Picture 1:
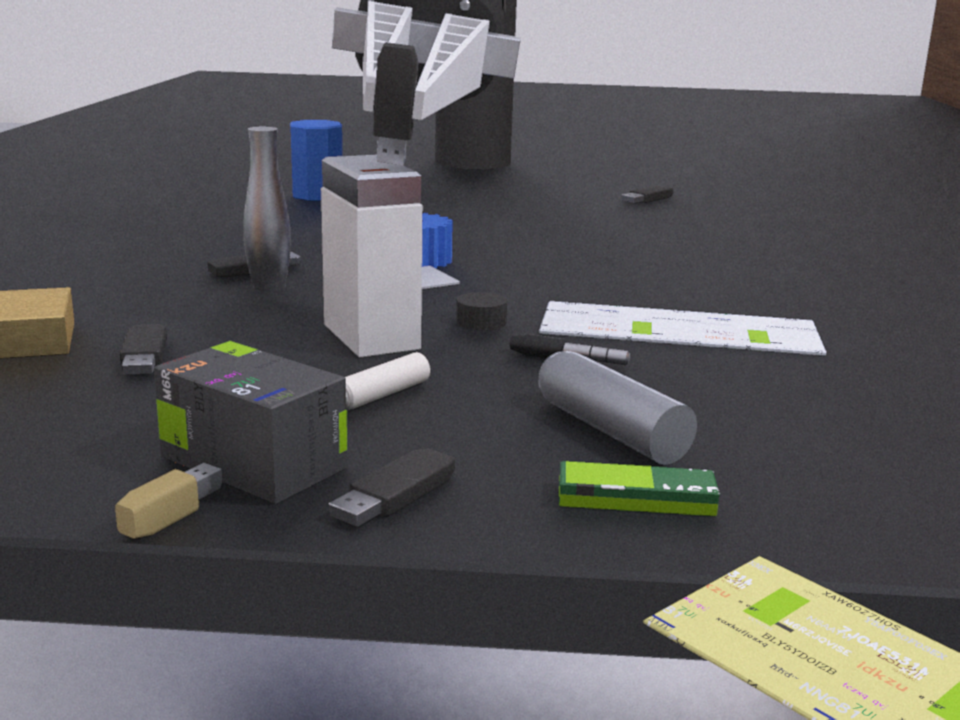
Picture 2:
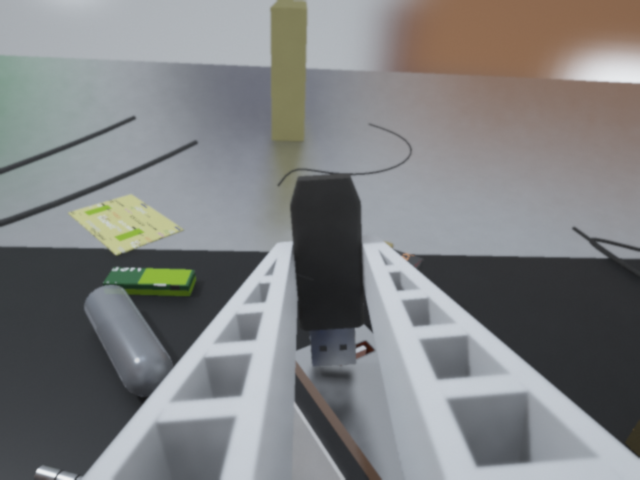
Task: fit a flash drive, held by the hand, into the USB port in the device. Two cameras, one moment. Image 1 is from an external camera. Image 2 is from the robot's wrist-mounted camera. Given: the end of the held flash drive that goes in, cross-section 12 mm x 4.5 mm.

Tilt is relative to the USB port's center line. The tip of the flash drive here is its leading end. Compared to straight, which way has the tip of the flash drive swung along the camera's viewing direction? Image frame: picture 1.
Away from the camera
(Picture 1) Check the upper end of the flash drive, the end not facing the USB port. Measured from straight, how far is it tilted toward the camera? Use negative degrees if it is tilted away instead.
12°
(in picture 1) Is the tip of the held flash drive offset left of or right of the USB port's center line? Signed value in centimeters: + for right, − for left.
0.7
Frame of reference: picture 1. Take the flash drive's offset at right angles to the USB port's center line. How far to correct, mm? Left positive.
7 mm
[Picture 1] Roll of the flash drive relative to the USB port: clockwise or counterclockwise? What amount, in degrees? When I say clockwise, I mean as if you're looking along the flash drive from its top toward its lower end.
30° clockwise
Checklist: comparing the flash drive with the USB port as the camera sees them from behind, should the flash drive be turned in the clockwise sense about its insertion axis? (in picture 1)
No
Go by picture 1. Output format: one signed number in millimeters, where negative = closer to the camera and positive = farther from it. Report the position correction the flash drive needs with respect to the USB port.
-5
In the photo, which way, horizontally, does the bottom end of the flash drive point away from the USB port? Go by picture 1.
Left
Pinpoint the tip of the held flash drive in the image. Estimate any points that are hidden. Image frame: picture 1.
(390, 161)
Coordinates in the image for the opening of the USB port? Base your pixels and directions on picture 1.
(374, 170)
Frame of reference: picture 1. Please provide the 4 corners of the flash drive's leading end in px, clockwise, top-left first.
(377, 158), (405, 161), (403, 165), (376, 162)
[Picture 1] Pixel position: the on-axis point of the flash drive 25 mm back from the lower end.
(394, 106)
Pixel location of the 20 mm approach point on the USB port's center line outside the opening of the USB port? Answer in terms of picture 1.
(374, 123)
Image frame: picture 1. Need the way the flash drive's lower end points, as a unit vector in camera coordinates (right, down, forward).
[-0.11, 0.84, 0.53]
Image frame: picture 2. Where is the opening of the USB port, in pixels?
(353, 352)
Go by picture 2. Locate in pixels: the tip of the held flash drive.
(333, 361)
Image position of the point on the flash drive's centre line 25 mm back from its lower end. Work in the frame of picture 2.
(329, 277)
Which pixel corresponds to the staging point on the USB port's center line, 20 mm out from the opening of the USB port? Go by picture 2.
(359, 298)
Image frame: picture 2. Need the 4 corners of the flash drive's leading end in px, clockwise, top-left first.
(311, 357), (354, 355), (356, 364), (311, 367)
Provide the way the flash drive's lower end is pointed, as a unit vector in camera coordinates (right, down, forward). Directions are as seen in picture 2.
[0.05, 0.94, 0.33]
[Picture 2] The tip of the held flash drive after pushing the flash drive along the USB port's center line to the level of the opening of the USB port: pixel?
(333, 368)
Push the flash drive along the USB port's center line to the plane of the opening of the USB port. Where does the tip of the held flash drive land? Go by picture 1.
(390, 168)
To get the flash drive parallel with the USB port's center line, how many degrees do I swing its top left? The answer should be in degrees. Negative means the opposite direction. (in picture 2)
-7
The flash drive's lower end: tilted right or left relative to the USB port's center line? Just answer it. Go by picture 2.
right
